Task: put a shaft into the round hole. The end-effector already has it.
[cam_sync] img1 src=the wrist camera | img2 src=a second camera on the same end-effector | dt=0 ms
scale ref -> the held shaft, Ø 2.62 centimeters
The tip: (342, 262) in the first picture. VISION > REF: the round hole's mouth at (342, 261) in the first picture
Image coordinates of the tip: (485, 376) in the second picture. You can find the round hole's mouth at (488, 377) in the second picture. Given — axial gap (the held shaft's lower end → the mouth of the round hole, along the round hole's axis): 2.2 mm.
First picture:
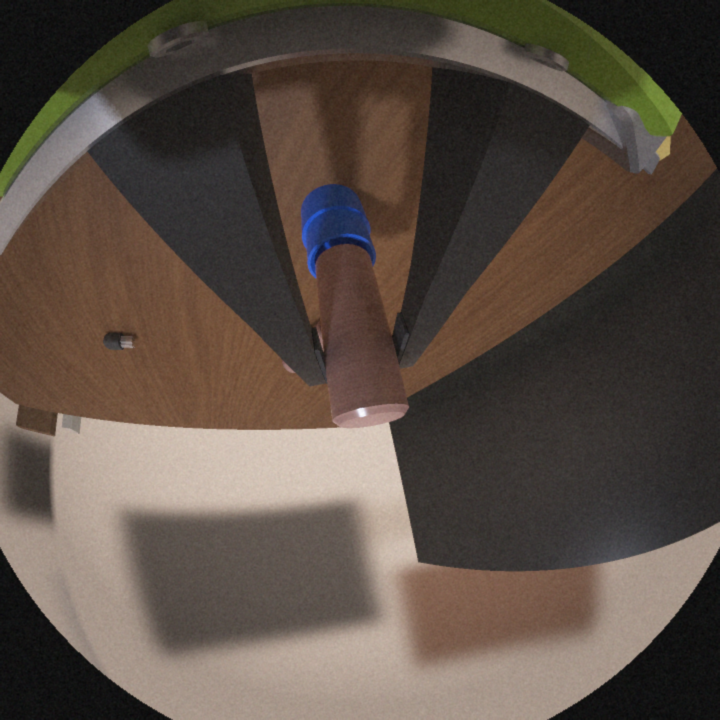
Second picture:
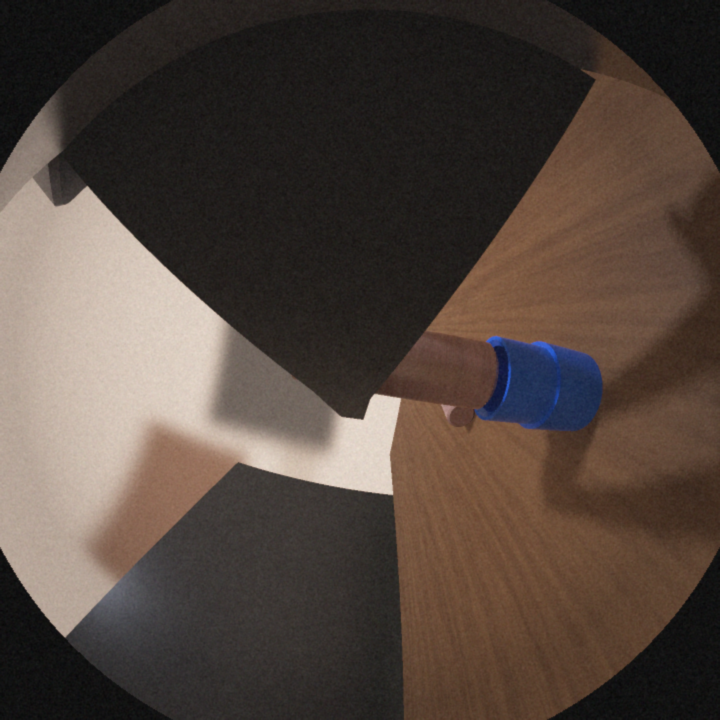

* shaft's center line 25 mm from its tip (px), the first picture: (350, 303)
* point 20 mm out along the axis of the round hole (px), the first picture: (348, 291)
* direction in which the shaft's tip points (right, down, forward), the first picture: [-0.16, -0.90, 0.41]
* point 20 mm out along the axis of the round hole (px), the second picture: (442, 370)
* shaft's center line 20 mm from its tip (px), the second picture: (437, 368)
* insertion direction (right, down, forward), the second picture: [0.99, 0.15, -0.05]
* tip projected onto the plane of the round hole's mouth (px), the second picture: (490, 377)
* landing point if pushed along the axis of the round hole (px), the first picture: (342, 259)

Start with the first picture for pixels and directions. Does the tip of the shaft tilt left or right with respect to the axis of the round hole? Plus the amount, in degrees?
1.1° right
